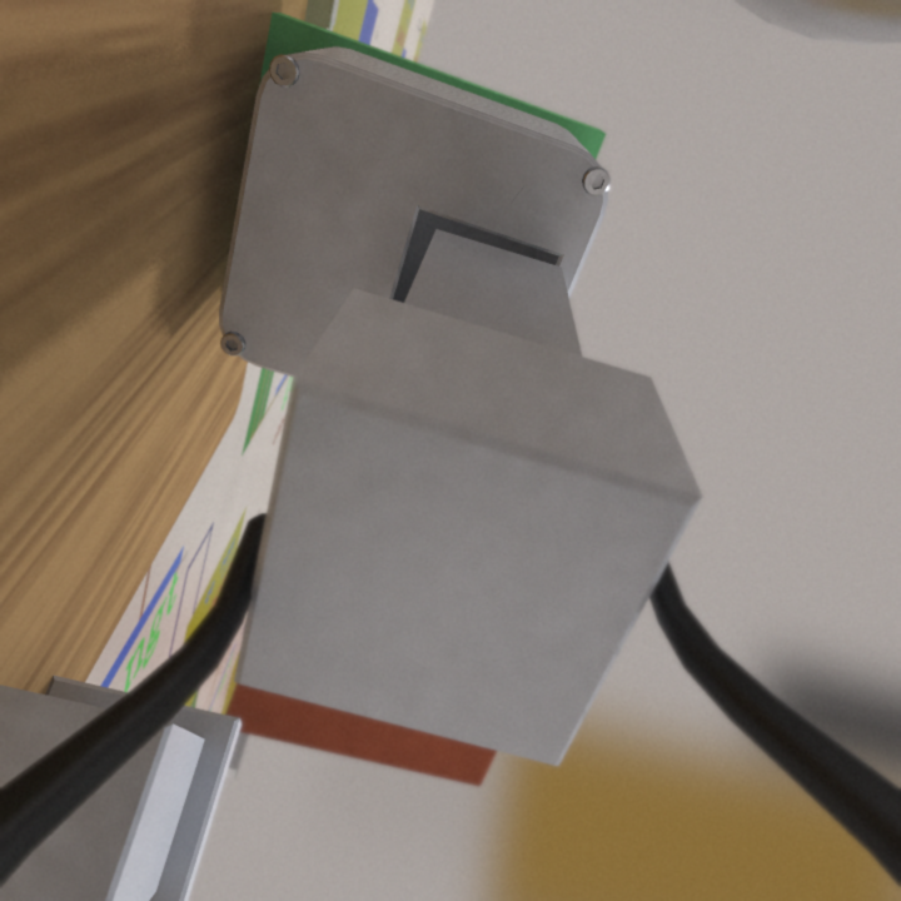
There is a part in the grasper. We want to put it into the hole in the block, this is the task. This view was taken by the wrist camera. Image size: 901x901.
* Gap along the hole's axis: 0.22 cm
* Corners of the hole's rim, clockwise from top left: (419, 209), (559, 257), (508, 383), (379, 344)
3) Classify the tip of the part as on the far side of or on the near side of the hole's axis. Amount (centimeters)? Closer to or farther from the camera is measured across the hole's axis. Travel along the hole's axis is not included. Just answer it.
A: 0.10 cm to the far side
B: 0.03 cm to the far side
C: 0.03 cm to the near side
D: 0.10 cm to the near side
A
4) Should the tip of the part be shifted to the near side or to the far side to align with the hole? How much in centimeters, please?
0.10 cm to the near side
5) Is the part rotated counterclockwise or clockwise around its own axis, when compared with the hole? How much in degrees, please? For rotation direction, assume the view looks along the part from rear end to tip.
2.2° counterclockwise
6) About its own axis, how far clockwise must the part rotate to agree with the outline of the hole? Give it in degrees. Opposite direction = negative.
2.2
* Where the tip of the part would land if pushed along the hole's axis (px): (480, 305)
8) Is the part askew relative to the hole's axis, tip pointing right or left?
Right
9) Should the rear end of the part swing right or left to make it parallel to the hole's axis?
Right
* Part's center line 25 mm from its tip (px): (476, 342)
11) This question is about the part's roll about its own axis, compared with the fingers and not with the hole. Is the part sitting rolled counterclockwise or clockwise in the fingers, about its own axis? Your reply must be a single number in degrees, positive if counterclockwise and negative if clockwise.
-15.9
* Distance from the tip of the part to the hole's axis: 0.36 cm
